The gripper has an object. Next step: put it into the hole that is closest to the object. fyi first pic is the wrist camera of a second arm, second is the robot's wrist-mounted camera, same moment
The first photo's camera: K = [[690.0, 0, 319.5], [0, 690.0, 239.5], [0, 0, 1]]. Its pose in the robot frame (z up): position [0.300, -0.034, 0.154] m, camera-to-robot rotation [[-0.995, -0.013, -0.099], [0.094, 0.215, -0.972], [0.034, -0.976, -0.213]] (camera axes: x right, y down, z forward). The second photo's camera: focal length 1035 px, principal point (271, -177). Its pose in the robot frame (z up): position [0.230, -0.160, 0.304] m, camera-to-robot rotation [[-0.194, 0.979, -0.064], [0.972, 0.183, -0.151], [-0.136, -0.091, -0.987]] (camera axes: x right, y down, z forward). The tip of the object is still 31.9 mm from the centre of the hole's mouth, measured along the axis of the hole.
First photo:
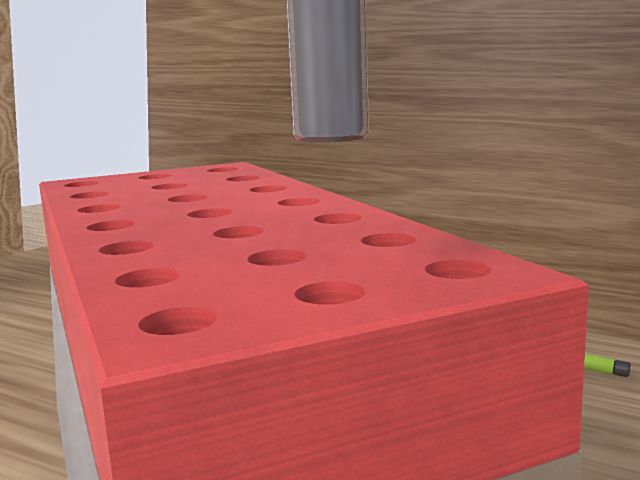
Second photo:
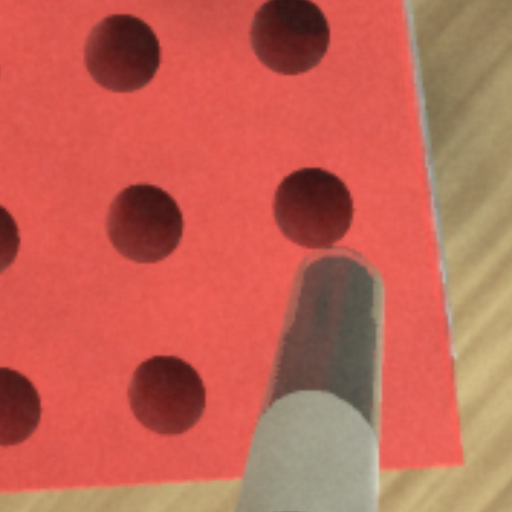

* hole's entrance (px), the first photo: (329, 292)
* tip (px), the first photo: (331, 138)
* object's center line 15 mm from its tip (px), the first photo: (328, 54)
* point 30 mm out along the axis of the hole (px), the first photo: (323, 145)
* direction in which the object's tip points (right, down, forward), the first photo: [0.04, 0.97, 0.25]
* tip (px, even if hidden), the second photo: (337, 290)
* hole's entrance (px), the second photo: (312, 208)
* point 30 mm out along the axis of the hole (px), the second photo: (295, 280)
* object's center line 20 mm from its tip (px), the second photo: (328, 358)
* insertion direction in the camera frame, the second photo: [0.13, 0.01, 0.99]
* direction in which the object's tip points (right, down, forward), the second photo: [0.13, 0.01, 0.99]
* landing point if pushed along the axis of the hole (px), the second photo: (349, 211)
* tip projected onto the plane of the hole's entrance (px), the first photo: (337, 302)
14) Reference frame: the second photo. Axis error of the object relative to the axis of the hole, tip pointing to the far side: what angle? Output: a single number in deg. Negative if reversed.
0
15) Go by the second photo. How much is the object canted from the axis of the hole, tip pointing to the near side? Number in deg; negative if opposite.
0
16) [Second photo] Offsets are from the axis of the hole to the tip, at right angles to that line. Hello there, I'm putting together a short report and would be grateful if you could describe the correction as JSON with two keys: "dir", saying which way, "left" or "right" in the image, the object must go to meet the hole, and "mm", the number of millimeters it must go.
{"dir": "left", "mm": 6.4}
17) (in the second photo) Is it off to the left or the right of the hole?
right
